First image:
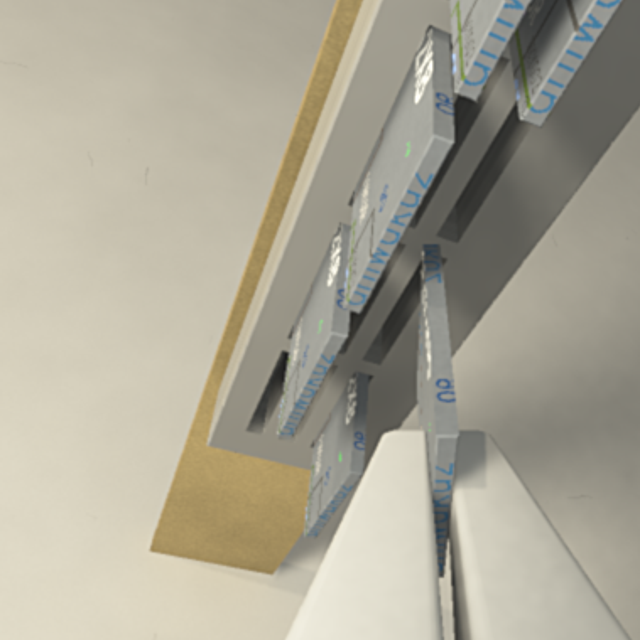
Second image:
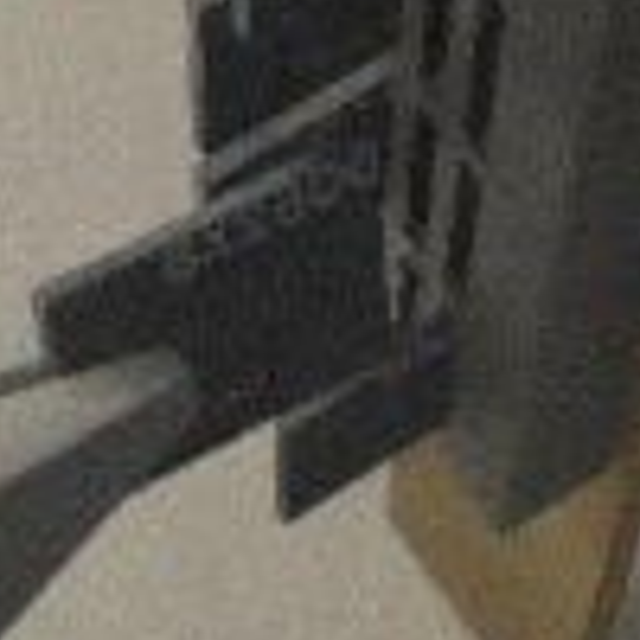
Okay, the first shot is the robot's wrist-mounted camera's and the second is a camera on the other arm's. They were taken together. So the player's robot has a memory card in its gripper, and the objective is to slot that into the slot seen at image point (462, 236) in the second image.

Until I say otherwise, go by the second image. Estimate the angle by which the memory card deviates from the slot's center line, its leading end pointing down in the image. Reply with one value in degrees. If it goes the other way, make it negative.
4
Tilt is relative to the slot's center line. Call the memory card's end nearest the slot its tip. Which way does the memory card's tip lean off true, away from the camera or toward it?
Away
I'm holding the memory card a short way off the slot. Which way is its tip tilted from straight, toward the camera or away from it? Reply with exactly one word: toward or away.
away
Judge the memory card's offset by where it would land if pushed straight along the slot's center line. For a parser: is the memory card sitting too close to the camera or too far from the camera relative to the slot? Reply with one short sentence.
It is too close to the camera.
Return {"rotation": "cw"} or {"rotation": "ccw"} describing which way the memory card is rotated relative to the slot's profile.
{"rotation": "ccw"}
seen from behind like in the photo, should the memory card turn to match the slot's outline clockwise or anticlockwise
clockwise
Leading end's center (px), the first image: [427, 320]
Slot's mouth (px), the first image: [401, 313]
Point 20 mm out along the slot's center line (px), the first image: [398, 420]
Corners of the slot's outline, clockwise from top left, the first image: [426, 251], [447, 259], [380, 365], [361, 360]
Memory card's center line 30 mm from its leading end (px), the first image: [439, 499]
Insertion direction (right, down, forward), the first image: [0.03, -0.78, 0.62]
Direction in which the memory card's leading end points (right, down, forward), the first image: [0.00, -0.69, 0.72]
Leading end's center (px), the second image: [379, 243]
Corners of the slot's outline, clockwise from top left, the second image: [459, 155], [482, 183], [464, 311], [443, 285]
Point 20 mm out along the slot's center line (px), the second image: [275, 352]
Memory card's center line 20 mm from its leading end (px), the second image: [181, 345]
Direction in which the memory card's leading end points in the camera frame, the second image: [0.81, -0.45, 0.39]
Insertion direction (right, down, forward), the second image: [0.81, -0.52, 0.27]
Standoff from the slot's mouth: 9.4 mm
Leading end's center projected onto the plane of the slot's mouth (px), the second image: [468, 188]
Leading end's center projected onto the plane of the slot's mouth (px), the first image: [427, 272]
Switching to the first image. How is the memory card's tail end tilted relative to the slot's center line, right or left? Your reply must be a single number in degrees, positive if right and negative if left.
2
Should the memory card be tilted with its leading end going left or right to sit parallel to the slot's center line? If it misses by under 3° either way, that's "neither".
neither
